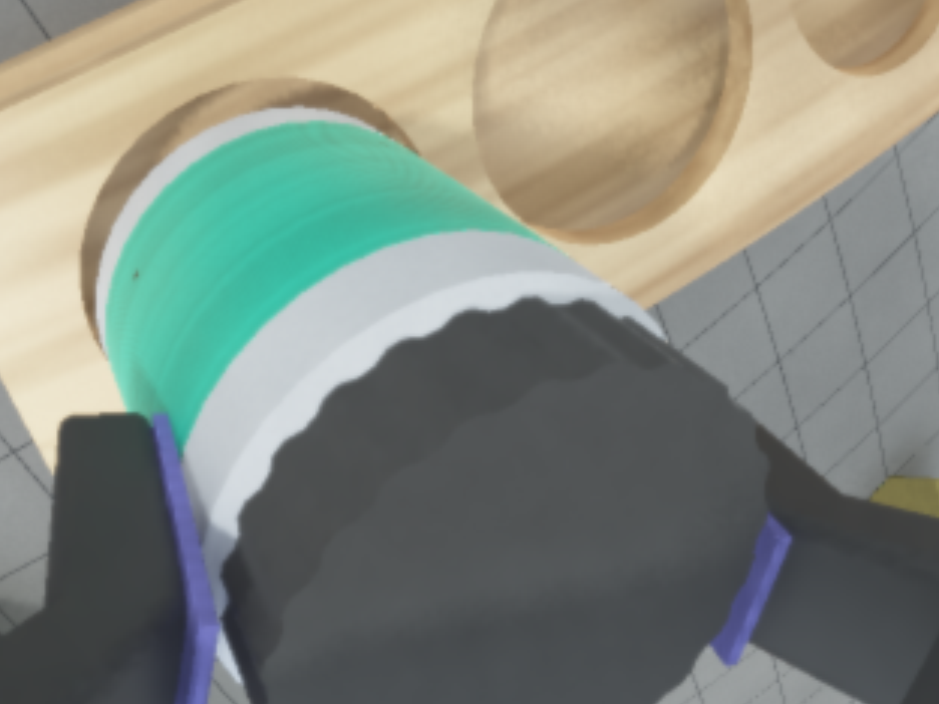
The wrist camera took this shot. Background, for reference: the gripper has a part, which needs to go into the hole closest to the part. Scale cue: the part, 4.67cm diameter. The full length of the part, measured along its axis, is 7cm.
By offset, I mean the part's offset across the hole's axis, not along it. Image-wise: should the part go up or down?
Up
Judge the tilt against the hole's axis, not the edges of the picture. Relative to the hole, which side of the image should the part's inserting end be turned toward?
Right
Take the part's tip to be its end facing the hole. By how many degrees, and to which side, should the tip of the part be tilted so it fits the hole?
2° to the right
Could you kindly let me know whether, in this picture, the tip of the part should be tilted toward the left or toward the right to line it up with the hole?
The tip should be tilted toward the right.
